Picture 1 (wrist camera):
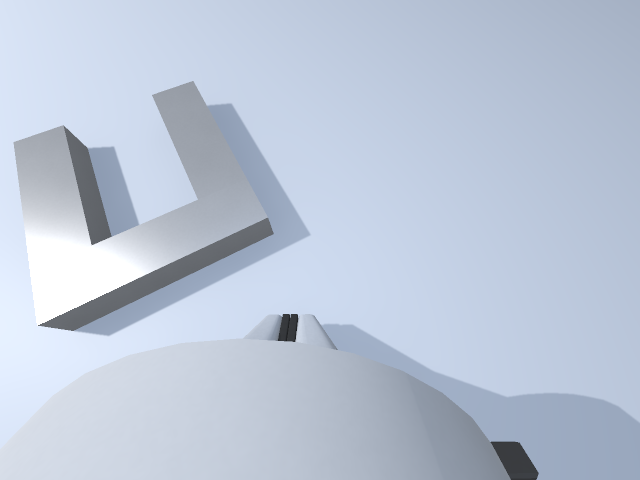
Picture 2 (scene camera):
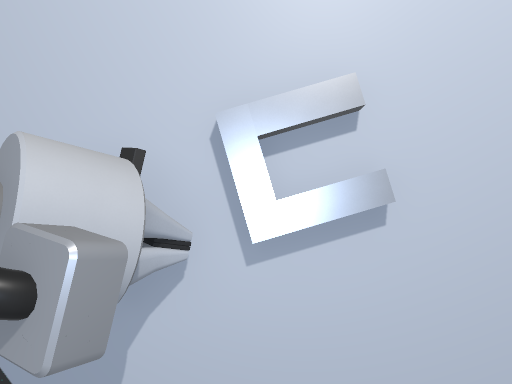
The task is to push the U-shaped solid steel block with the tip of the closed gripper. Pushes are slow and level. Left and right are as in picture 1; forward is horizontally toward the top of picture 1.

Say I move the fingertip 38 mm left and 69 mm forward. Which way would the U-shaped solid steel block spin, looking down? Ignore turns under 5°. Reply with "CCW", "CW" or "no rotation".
CCW

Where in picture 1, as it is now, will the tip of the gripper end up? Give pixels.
(213, 169)

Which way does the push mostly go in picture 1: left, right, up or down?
up

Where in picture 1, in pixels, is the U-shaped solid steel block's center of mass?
(145, 198)
